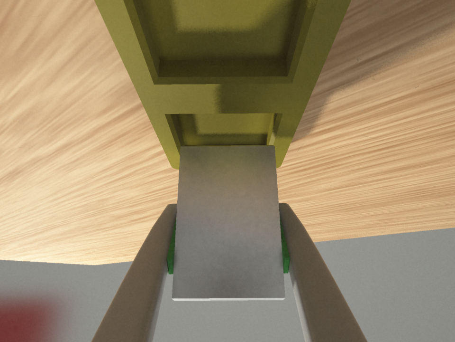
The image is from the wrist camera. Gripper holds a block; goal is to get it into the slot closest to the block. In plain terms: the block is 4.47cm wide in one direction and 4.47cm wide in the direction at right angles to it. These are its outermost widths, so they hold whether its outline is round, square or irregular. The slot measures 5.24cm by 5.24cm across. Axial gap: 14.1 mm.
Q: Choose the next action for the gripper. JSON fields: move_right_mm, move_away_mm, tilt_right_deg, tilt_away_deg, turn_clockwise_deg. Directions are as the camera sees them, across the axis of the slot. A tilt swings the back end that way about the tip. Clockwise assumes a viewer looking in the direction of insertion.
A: {"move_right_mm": -1.7, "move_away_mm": 1.1, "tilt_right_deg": 0, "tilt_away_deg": 0, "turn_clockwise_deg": 0}
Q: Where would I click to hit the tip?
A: (227, 163)
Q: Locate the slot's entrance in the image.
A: (224, 140)
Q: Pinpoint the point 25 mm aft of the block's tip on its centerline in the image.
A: (227, 208)
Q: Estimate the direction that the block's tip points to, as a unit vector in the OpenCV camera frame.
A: [-0.01, -0.93, 0.36]
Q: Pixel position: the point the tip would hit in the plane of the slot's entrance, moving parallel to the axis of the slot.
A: (227, 139)
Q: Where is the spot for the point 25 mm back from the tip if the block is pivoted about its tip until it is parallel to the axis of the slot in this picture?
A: (227, 208)
